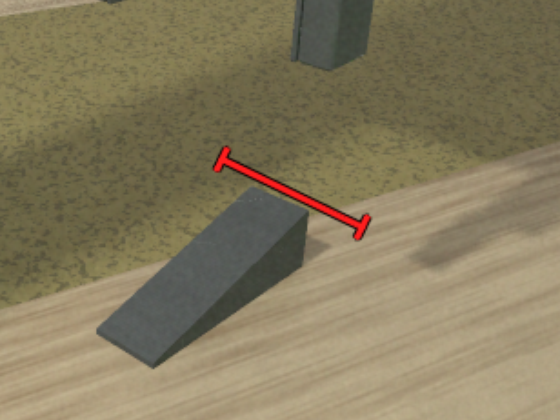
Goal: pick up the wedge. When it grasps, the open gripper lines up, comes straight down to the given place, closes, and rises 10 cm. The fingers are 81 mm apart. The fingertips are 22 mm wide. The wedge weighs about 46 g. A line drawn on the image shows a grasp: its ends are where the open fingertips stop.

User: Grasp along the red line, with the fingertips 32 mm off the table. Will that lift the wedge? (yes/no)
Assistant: no
